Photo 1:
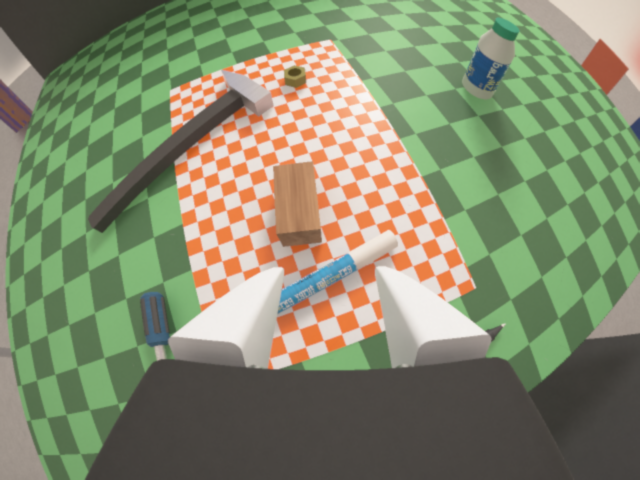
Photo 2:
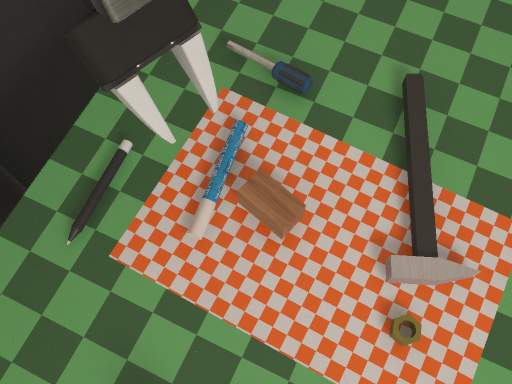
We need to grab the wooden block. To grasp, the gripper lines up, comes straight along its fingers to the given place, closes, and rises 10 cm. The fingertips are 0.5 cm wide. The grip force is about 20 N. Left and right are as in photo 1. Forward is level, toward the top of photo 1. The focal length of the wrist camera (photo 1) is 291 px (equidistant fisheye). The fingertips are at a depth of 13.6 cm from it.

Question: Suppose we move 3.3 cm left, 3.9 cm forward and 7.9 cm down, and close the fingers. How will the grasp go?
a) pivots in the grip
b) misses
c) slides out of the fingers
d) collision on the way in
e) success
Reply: b

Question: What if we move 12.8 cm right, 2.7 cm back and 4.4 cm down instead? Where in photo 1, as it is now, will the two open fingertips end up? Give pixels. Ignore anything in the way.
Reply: (489, 319) and (536, 312)

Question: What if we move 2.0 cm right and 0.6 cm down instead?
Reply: (327, 274) and (413, 272)

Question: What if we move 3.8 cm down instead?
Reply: (293, 284) and (365, 284)

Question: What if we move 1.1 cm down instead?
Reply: (287, 276) and (371, 275)
